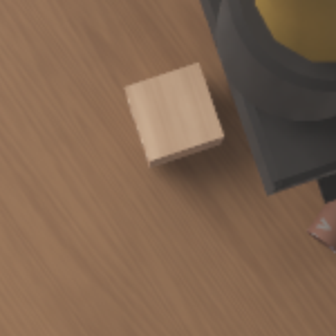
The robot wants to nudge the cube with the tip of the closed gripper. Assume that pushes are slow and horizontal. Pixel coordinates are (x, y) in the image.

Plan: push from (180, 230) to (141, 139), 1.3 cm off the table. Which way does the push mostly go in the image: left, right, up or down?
up

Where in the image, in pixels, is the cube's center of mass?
(173, 116)

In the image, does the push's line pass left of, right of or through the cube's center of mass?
Left of it

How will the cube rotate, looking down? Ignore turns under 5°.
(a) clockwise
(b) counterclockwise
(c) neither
a
